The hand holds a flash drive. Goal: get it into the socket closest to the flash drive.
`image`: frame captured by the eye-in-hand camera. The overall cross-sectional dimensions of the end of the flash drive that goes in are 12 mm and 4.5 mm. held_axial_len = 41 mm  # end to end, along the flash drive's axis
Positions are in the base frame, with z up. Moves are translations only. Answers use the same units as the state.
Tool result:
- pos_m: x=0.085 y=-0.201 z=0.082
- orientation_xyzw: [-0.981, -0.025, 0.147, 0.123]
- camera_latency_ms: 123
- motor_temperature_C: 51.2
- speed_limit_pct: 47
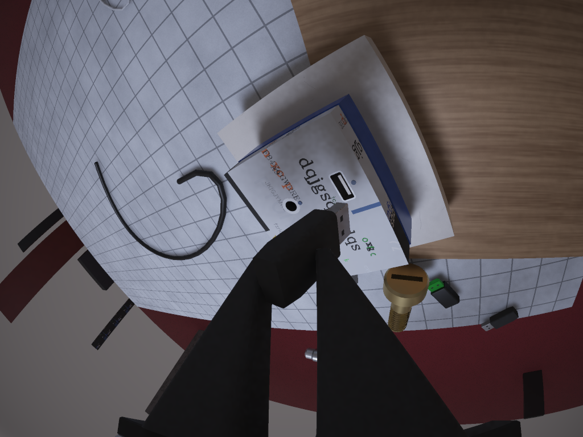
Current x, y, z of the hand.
x=0.085 y=-0.201 z=0.082
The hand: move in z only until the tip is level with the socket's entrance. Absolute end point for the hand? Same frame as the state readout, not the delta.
x=0.085 y=-0.201 z=0.063
